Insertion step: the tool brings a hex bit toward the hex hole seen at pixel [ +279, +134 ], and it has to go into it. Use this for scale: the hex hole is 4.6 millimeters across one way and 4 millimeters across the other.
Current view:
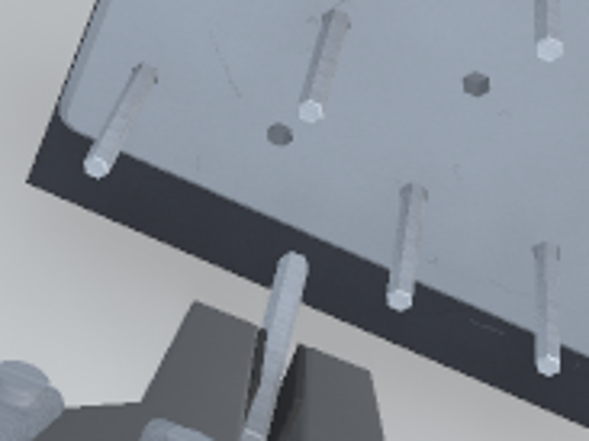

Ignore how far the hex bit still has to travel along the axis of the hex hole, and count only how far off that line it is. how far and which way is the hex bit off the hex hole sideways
6.9 mm right
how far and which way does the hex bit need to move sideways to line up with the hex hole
6.9 mm left
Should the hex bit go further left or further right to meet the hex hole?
left
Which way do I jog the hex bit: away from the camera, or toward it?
away
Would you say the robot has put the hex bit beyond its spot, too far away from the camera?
No
